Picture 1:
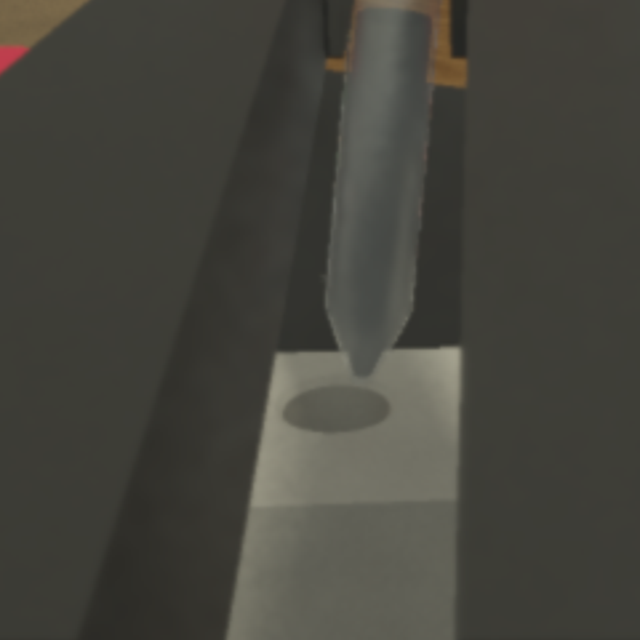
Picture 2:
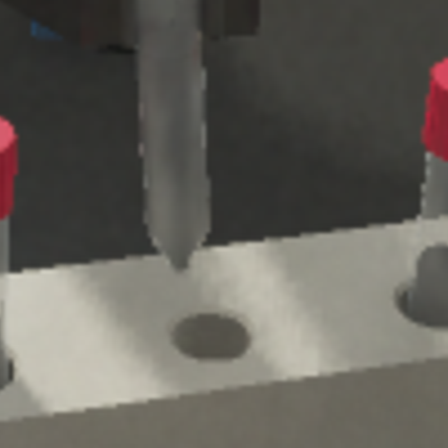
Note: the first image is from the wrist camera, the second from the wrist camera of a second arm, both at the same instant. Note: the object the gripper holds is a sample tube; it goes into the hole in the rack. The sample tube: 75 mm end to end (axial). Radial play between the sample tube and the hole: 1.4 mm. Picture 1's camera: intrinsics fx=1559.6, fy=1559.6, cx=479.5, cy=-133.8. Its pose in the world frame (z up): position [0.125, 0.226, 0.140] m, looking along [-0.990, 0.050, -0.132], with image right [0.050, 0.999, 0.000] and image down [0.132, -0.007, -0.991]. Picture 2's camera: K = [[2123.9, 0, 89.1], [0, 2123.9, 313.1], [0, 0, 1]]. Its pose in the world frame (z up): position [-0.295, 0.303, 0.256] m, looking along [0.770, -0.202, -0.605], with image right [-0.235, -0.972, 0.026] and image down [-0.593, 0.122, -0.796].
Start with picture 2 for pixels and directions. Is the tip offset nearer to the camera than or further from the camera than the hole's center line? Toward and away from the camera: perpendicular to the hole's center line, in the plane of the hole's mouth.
further
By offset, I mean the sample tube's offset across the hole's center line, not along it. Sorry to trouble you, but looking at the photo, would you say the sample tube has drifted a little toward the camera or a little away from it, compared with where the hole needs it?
away
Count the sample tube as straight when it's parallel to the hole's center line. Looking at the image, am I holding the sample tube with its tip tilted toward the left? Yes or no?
No
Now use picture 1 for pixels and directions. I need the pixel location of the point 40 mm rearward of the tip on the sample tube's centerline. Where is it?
(393, 28)
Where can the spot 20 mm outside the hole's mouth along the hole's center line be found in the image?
(334, 237)
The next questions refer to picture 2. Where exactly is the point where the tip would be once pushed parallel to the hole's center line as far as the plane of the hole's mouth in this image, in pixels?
(178, 305)
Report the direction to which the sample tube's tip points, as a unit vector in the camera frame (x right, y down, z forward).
[0.07, 0.78, 0.62]
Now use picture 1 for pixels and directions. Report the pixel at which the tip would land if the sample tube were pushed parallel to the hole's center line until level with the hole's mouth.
(362, 436)
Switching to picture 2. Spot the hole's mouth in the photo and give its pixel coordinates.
(211, 333)
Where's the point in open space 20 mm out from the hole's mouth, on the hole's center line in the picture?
(219, 227)
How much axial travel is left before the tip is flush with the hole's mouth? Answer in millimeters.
6.5 mm
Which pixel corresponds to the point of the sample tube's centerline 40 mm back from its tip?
(168, 52)
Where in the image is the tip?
(180, 271)
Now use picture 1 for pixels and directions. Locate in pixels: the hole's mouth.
(336, 402)
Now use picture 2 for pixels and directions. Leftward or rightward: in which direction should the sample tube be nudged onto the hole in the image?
Rightward
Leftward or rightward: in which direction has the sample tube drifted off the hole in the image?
Leftward
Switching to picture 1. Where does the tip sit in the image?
(361, 380)
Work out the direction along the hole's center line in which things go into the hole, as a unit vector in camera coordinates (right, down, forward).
[0.00, 0.99, 0.13]
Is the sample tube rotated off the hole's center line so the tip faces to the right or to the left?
left
